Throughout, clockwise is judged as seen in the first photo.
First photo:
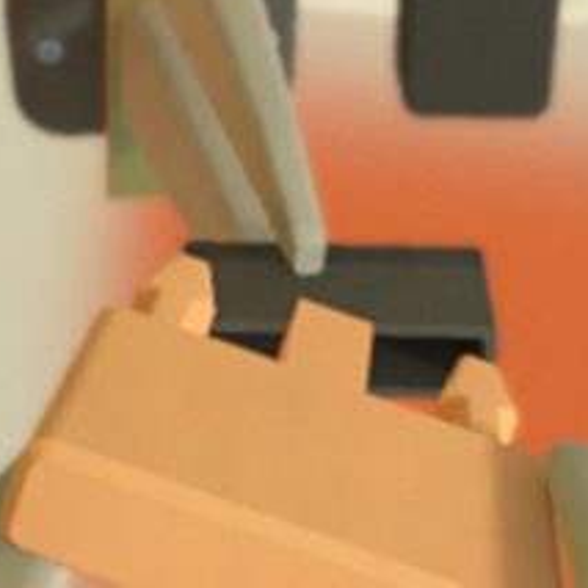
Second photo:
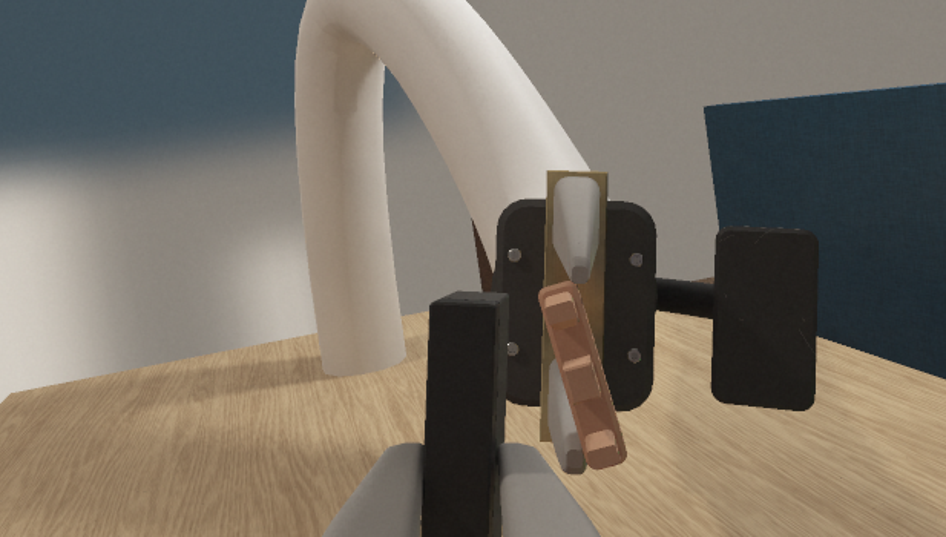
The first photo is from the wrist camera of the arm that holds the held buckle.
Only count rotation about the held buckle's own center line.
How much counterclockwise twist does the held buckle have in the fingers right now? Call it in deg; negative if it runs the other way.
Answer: -18
